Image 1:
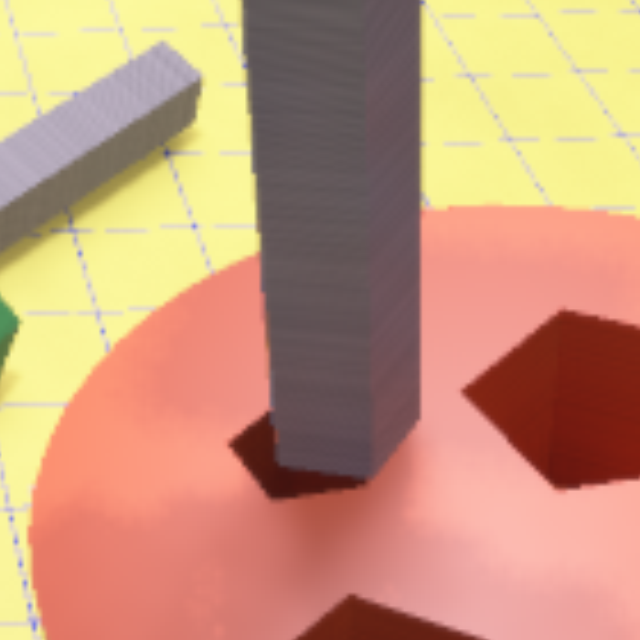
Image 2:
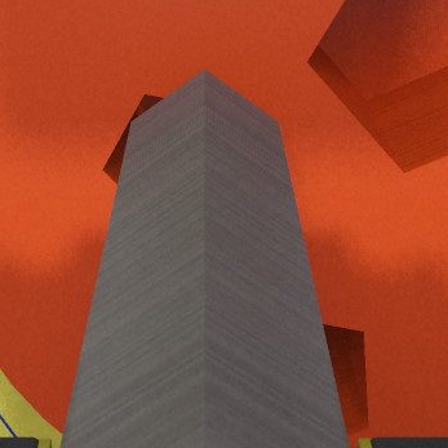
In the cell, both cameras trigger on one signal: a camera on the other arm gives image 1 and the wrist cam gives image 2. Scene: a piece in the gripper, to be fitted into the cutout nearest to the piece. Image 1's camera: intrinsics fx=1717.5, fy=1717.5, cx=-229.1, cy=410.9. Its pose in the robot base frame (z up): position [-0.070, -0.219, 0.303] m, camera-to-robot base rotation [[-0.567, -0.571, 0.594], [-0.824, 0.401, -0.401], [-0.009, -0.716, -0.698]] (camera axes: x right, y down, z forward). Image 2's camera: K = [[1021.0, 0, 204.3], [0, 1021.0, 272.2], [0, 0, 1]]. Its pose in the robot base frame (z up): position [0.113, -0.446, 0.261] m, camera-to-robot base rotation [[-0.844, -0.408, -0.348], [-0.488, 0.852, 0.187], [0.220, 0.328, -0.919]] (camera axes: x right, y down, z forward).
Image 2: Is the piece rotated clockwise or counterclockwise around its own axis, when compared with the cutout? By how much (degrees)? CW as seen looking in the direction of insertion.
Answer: clockwise, 24 degrees
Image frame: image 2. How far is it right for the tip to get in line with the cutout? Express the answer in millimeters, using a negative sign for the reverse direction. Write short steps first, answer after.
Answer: Tip at x=204, y=142, cutout at x=177, y=161
Gap along the axis ≈ 1.1 mm
Pushed straight in, it lands at x=204, y=140
Its miss has a component of 26.3 px right
Scale that way ≈ 5.32 px/mm
Offset = 26.3 / 5.32 = 4.9 mm
=> -4.9
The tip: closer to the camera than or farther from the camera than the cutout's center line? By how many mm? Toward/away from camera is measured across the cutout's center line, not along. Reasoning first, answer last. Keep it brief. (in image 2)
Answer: Image 2: tip at x=204, y=142, cutout at x=177, y=161
Image 1: tip at x=338, y=431, cutout at x=305, y=447
Let g be the gap along the axis, d the offset away from image 2's camera, and s the offset to the right in image 2
s ≈ 4.9 mm
In image 2 it looks -4.0 mm out along the axis: 0.33 g + 0.94 d - 0.04 s = -4.0
In image 1 it looks 2.7 mm out along the axis: 0.68 g - 0.7 d - 0.22 s = 2.7
Solving: g = 1.0 mm, d = -4.4 mm
=> closer, 4.4 mm
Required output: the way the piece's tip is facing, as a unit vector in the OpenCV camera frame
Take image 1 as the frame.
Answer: [0.25, 0.69, 0.67]
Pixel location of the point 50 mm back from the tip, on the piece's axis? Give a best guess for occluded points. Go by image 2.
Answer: x=204, y=253
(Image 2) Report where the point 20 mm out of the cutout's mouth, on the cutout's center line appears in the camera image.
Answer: x=174, y=200
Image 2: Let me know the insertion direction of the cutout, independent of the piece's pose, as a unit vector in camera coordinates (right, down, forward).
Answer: [0.00, -0.43, 0.90]
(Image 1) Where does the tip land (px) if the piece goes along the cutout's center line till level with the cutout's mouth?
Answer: x=339, y=435
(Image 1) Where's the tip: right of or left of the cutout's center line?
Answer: right
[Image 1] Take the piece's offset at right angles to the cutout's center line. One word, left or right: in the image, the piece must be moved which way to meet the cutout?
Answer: left
